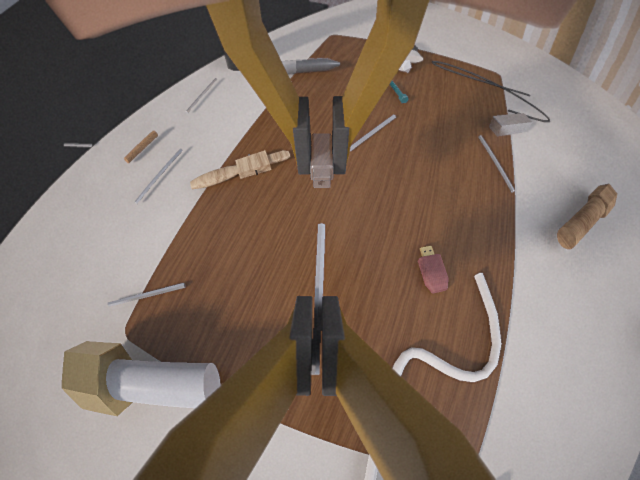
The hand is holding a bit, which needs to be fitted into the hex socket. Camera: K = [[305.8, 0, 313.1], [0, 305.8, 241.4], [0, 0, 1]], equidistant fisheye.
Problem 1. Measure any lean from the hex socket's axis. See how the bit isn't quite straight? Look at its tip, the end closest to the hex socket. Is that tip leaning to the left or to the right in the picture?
Right
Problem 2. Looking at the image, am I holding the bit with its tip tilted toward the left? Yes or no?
No
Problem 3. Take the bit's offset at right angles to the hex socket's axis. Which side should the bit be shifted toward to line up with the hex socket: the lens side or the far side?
the lens side
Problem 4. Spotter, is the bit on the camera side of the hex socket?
No
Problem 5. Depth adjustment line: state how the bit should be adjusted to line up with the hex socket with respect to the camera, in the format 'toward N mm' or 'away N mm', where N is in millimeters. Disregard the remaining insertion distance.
toward 3 mm
